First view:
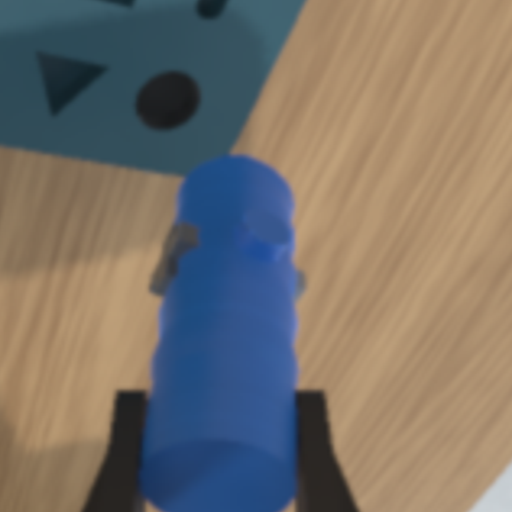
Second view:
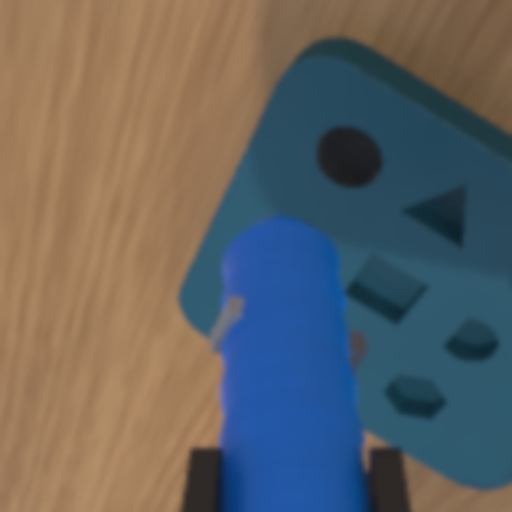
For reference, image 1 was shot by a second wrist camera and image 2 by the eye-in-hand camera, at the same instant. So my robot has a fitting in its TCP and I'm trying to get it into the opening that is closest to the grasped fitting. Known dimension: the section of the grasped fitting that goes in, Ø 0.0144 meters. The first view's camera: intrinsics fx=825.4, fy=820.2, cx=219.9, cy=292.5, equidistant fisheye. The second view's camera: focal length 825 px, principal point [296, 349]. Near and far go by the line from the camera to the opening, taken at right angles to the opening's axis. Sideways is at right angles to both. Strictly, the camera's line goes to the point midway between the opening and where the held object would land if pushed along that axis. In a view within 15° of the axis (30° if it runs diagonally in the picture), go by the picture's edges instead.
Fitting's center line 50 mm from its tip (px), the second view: [292, 461]
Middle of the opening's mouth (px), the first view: [168, 101]
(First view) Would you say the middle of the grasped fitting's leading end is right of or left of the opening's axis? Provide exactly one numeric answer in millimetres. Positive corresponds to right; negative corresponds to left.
2.8
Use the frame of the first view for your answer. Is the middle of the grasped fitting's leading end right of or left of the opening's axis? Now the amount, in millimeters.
Right, 2.8 mm
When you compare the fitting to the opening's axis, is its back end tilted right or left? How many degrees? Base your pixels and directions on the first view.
Left, 19°
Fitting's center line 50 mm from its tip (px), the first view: [223, 389]
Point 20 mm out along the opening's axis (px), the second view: [319, 207]
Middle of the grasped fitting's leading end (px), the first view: [236, 184]
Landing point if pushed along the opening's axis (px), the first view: [181, 98]
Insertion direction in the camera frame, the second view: [0.33, -0.65, 0.69]
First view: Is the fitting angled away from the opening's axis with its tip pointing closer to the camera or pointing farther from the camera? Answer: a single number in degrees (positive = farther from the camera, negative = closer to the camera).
11
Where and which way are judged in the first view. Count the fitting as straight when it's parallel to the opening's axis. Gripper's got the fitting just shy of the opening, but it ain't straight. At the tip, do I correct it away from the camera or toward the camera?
Toward
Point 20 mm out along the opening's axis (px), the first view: [196, 148]
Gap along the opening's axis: 34.3 mm
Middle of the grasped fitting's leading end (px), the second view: [279, 246]
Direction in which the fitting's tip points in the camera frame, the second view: [-0.05, -0.70, 0.71]
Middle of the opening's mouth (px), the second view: [348, 158]
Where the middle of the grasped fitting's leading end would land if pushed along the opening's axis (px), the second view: [334, 156]
